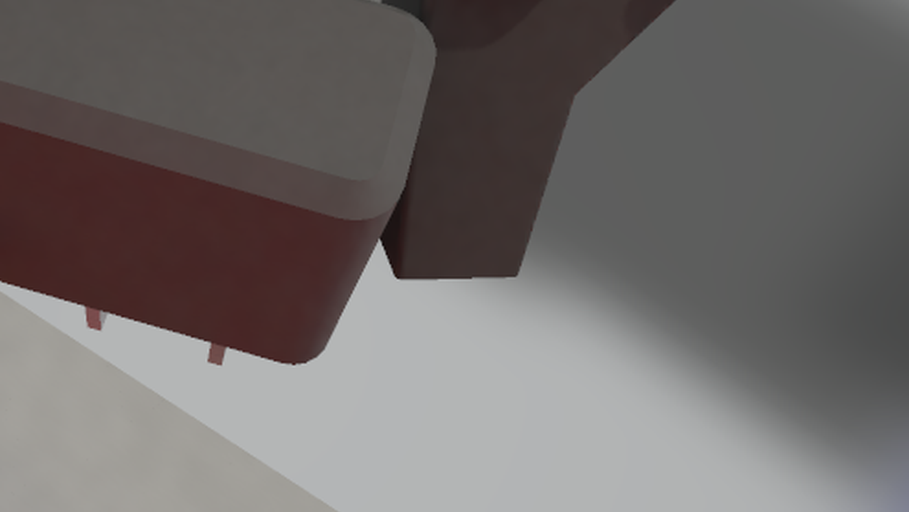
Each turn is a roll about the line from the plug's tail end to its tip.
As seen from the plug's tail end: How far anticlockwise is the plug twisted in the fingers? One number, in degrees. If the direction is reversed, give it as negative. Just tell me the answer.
-18
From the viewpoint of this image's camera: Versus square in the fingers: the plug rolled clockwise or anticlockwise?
Clockwise
